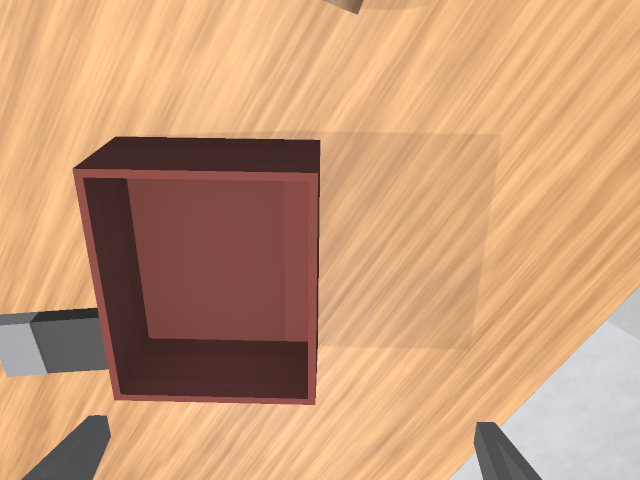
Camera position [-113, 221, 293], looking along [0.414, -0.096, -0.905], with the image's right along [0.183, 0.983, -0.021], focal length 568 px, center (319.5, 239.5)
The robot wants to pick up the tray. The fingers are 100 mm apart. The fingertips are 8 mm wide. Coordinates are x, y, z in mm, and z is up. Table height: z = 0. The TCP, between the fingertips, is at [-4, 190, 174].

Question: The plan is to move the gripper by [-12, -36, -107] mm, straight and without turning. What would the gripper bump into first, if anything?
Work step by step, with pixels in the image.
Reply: Path of the gripper's tip: [291, 429] to [222, 242]
Height above the table: 174 mm to 67 mm
Nothing is in the way.
Answer: Nothing

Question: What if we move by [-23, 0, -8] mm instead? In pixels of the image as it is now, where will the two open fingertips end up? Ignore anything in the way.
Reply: [91, 341] and [462, 346]

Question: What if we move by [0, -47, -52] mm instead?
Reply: [39, 338] and [312, 343]
